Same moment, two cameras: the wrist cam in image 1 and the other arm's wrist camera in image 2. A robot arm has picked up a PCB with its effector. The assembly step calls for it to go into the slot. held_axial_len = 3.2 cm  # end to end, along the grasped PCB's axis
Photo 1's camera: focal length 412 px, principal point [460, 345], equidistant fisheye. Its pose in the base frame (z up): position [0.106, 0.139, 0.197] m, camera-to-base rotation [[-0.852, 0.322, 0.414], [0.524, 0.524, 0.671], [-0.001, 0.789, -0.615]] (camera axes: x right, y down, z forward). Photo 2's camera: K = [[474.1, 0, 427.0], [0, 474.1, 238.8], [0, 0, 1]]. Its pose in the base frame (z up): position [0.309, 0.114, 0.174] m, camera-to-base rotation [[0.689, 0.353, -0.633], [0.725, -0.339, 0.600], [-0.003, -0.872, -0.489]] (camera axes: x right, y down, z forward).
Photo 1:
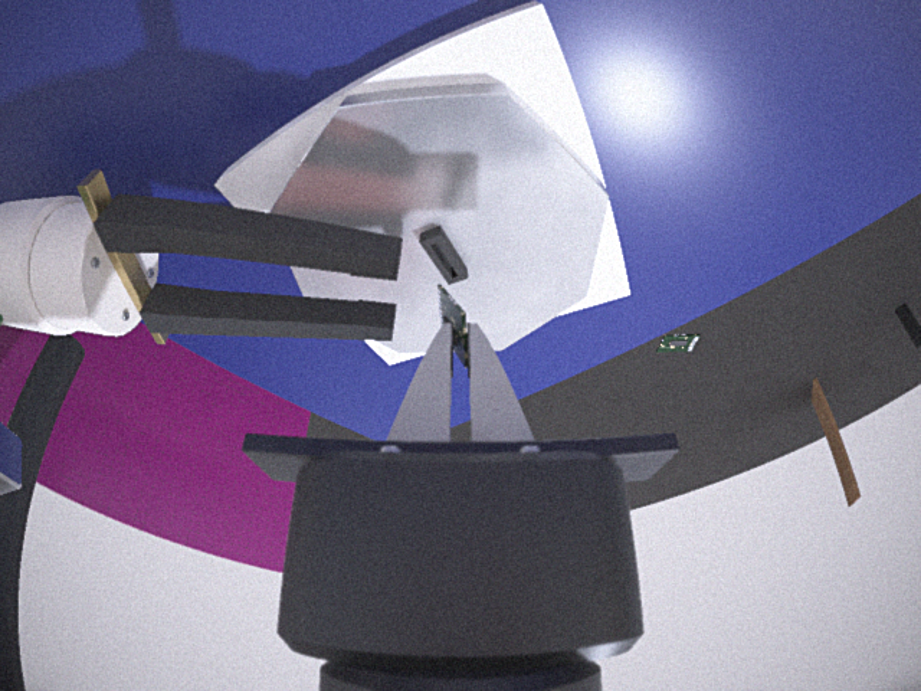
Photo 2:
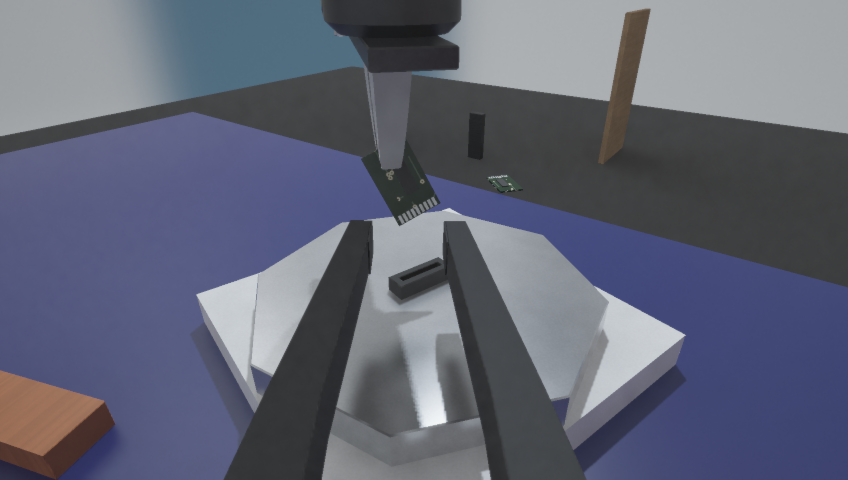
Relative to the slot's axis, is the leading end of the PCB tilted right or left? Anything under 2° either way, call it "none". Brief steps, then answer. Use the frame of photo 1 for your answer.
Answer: Leading end at [441, 308]
30 mm back along its center line: [463, 338]
If it were straight, that would be at [438, 370]
The difference has a component of 23.4 px right
At about 2.92 px/mm, that's 23.4 / 2.92 = 8.0 mm
Its rear end leans asin(8.0 / 30) = 15° that way, so its leading end points left
Answer: Left
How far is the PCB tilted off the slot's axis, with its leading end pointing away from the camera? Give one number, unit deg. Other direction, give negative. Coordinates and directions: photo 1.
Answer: 27
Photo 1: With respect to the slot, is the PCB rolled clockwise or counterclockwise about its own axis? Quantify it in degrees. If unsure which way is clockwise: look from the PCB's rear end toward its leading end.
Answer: Clockwise, 25°
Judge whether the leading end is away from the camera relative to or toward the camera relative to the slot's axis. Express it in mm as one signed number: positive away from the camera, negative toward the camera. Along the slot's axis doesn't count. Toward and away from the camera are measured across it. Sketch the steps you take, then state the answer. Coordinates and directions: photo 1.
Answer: Photo 1: leading end at [441, 308], slot at [444, 261]
Photo 2: leading end at [419, 214], slot at [420, 270]
Let g be the gap along the axis, d the offset away from photo 1's camera, and s the offset to the right in photo 1
s ≈ -0.6 mm
In photo 1 it looks 18.6 mm out along the axis: 0.65 g + 0.76 d = 18.6
In photo 2 it looks -0.1 mm across the axis (right is positive): 0.99 d - 0.13 s = -0.1
Solving: g = 28.8 mm, d = -0.2 mm
Answer: -0.2
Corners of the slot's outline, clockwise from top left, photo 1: [429, 245], [436, 243], [458, 276], [452, 278]
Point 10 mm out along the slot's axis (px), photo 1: [443, 276]
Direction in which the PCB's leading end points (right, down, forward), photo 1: [-0.29, -0.42, 0.86]
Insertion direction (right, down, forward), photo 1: [0.00, -0.79, 0.61]
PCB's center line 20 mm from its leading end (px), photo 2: [396, 173]
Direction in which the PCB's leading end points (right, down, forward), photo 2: [0.47, 0.85, 0.24]
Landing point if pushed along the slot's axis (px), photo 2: [420, 271]
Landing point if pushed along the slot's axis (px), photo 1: [443, 261]
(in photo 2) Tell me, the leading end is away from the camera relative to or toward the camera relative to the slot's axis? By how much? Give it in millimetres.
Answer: Toward, 0.6 mm
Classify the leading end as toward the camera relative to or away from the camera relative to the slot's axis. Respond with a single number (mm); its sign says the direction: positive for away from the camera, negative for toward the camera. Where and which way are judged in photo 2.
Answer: -0.6
